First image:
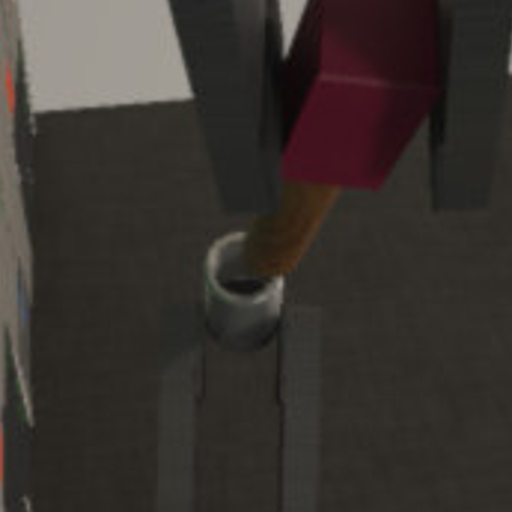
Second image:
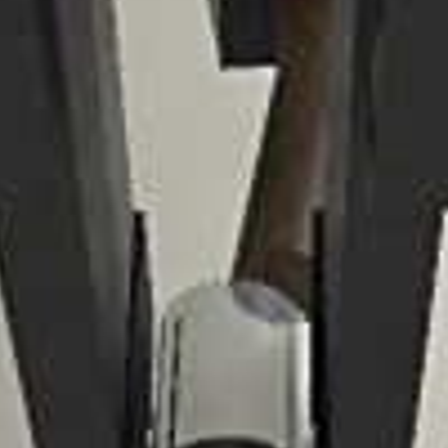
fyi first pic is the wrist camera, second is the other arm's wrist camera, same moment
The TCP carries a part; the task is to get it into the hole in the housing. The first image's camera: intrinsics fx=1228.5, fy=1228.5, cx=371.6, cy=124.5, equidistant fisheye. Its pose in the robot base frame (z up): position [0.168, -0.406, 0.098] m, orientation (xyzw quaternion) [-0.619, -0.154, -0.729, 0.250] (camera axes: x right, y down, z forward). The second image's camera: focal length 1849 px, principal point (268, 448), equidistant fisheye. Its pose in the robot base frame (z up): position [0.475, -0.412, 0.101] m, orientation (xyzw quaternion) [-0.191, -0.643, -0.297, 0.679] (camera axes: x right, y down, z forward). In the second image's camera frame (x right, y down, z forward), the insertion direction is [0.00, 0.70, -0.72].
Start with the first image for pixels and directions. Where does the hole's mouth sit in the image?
(244, 267)
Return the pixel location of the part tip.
(271, 248)
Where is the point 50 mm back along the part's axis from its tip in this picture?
(340, 108)
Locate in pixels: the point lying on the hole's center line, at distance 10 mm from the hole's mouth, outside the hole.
(244, 241)
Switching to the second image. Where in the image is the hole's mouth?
(233, 334)
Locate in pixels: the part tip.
(281, 287)
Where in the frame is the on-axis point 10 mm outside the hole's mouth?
(235, 263)
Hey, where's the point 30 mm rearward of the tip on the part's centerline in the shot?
(319, 88)
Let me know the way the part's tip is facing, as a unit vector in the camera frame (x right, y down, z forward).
[-0.14, 0.74, -0.66]
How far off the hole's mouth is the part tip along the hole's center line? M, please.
0.007 m
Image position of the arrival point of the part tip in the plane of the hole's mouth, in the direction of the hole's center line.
(281, 337)
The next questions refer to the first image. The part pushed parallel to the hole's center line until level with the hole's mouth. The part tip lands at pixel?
(270, 266)
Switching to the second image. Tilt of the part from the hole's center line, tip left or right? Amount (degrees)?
left, 8°
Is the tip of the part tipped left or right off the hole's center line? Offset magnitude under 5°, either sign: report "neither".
left
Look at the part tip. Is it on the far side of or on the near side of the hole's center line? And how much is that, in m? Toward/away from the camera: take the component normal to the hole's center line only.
0.000 m
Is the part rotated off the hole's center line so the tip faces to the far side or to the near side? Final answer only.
far side
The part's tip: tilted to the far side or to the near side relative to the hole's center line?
far side
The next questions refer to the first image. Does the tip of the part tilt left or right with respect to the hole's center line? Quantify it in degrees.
left, 8°
